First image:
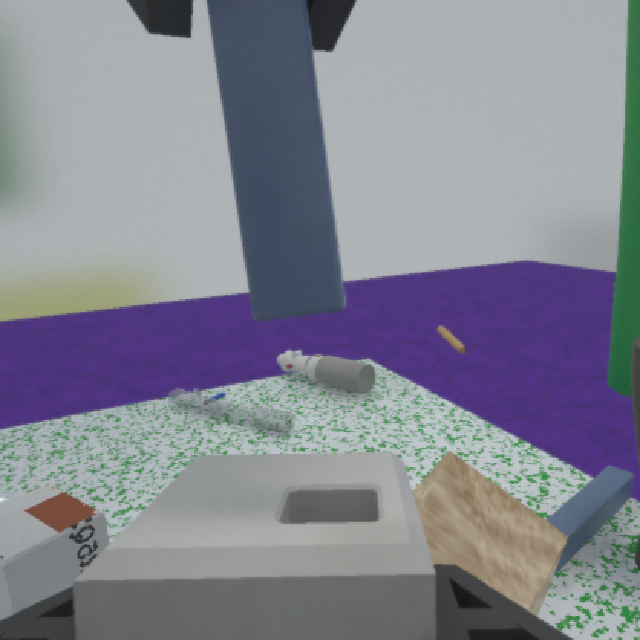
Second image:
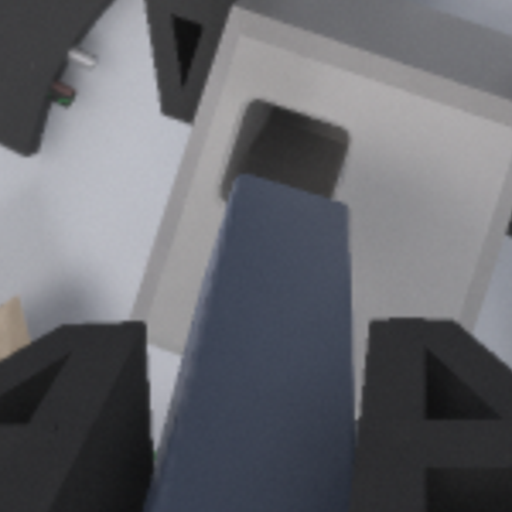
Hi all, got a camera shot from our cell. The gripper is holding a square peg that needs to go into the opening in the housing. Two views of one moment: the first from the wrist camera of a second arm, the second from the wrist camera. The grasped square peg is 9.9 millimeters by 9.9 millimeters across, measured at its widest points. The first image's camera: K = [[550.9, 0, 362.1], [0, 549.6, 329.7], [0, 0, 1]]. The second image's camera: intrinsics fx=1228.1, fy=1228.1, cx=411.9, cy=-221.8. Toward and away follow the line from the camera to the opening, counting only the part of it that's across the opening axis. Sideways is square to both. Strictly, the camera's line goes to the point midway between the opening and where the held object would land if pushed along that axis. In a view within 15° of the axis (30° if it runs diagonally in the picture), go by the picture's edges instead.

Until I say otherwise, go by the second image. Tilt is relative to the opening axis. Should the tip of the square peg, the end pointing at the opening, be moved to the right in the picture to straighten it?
Yes

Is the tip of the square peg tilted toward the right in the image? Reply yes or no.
no

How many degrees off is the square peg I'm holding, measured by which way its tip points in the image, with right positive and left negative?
-6°

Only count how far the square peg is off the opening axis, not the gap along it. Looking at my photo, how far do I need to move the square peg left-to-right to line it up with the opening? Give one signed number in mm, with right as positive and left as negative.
-2.5 mm

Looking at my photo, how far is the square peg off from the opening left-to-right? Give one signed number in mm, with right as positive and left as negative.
+2.5 mm

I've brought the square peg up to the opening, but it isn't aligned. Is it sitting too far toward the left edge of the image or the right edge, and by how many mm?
The right edge, 2.5 mm

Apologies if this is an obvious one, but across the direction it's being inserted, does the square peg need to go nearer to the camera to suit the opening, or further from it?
further
